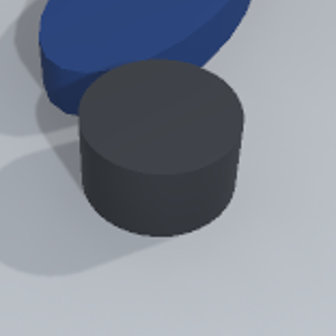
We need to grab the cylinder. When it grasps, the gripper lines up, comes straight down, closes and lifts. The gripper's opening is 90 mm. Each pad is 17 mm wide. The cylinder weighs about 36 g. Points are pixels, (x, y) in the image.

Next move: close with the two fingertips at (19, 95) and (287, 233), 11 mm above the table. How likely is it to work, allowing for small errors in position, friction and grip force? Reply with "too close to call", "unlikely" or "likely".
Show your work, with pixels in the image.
Way in: clear.
The fingers overlap it by 14 mm from their tips.
Width at the pads: 44 mm
Once gripped, the pads press on it head-on.
Weight: about 36 g
Center of mass: (160, 145), 6 mm horizontally from the middle of where it's gripped
The pads can hold that.
Answer: likely
